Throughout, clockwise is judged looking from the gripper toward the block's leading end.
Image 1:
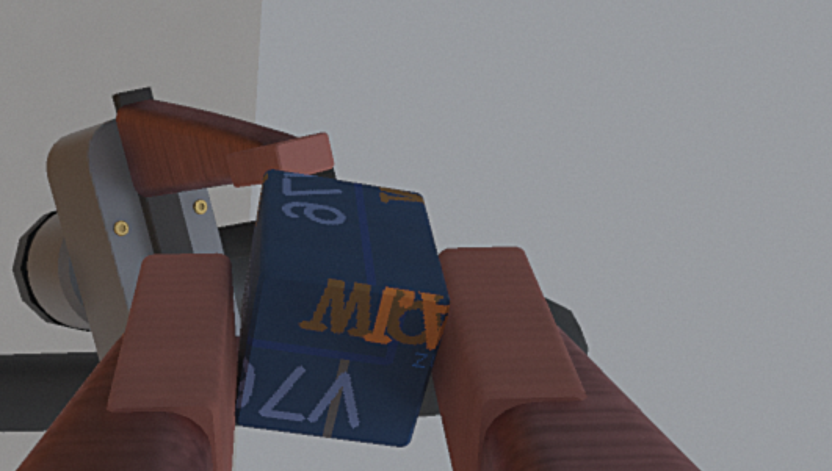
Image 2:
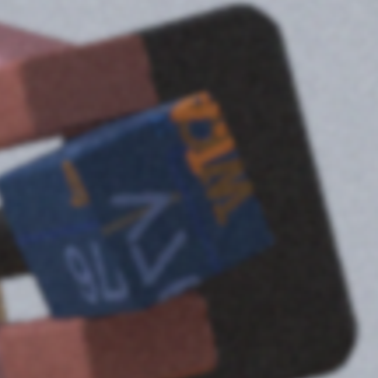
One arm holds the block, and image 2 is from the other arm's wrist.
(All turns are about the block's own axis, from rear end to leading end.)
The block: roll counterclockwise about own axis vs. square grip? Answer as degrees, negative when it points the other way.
-11
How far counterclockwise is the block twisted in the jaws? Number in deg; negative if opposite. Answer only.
-11
